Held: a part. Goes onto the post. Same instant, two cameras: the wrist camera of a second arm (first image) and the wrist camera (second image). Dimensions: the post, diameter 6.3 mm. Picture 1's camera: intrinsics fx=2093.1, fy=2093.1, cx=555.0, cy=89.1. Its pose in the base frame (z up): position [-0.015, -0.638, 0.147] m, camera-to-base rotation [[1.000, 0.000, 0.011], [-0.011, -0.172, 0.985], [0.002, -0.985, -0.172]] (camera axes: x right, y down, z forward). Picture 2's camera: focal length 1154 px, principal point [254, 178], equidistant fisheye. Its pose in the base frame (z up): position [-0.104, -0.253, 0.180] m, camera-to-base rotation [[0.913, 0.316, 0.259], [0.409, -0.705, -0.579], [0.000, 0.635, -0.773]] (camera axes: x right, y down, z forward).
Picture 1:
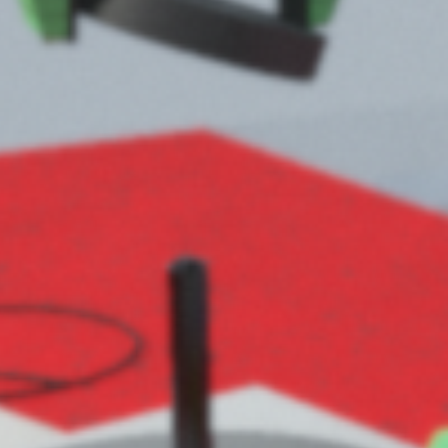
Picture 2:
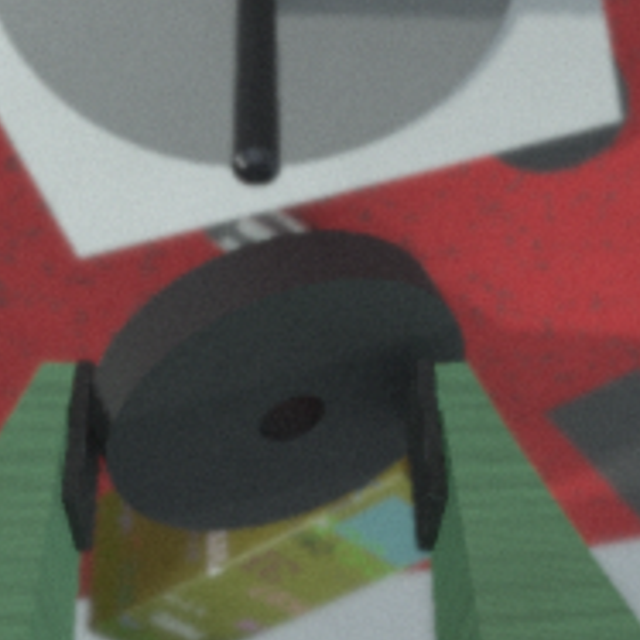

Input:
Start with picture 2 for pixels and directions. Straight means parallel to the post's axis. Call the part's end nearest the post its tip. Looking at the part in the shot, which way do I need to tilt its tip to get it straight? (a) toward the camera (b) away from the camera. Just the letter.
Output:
b

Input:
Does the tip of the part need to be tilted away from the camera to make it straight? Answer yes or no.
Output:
yes

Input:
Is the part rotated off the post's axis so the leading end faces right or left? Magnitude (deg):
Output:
Left, 19°

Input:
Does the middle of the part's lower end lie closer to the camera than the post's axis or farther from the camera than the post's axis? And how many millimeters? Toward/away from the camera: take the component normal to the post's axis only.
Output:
Closer, 0.4 mm

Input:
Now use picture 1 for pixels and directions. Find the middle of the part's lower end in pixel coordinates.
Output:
[189, 42]

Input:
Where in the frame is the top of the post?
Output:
[187, 257]

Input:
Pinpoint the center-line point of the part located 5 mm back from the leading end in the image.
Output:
[199, 10]

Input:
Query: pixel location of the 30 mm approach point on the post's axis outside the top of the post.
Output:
[181, 58]

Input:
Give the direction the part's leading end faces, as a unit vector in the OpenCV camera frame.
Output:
[-0.31, 0.95, 0.05]

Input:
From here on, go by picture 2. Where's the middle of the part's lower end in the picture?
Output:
[268, 367]

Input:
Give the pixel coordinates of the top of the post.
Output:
[256, 174]

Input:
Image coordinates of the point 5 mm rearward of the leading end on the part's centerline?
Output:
[285, 403]

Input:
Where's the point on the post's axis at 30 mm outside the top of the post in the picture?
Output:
[256, 354]

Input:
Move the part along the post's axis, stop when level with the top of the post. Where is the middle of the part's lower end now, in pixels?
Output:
[266, 171]

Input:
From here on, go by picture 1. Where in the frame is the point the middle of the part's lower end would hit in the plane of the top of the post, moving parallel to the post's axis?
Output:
[195, 256]
